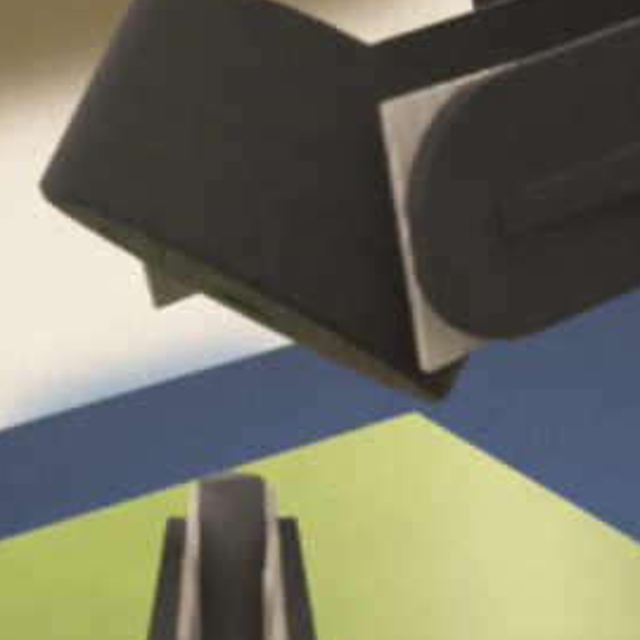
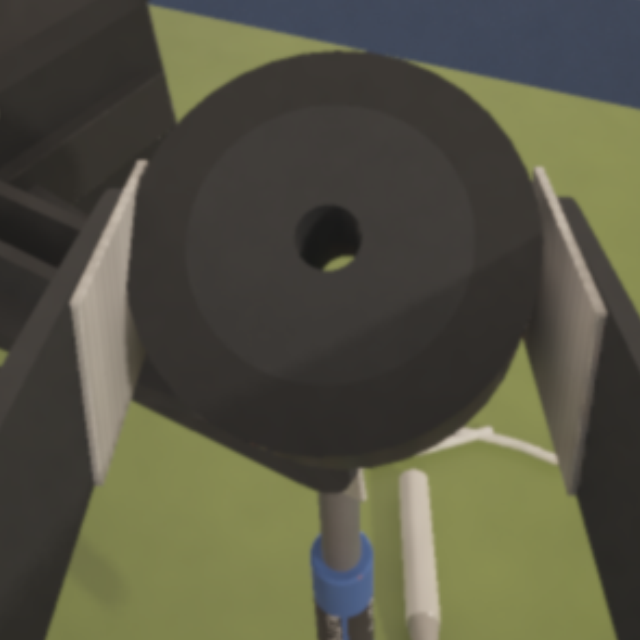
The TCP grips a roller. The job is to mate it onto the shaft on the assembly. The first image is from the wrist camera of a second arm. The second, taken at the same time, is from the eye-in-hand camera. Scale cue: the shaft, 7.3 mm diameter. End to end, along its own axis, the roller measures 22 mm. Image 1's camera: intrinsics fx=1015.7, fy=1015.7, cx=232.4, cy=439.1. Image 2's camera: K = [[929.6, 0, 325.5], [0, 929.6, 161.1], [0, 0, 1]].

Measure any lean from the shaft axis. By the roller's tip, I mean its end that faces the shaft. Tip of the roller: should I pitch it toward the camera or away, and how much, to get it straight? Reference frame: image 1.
Away, 13°

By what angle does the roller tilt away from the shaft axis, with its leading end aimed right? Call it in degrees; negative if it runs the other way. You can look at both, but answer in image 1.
-27

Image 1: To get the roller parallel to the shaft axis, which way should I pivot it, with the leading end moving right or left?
Right

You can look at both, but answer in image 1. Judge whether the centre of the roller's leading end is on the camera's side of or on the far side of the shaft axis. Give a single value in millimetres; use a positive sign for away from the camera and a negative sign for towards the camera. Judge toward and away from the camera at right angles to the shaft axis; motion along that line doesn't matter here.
4

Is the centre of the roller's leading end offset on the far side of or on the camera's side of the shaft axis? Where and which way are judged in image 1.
Far side
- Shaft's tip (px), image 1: [232, 482]
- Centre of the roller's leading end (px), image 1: [240, 302]
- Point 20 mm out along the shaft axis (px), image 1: [232, 297]
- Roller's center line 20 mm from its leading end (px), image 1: [328, 132]
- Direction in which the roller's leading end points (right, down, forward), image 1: [-0.46, 0.89, 0.06]
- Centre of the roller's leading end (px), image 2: [347, 284]
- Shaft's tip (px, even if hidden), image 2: [332, 359]
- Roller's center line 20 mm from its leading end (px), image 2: [329, 242]
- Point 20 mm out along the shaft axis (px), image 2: [327, 264]
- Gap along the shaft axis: 19 mm
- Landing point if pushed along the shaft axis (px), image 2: [349, 373]
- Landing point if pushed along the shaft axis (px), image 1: [239, 470]
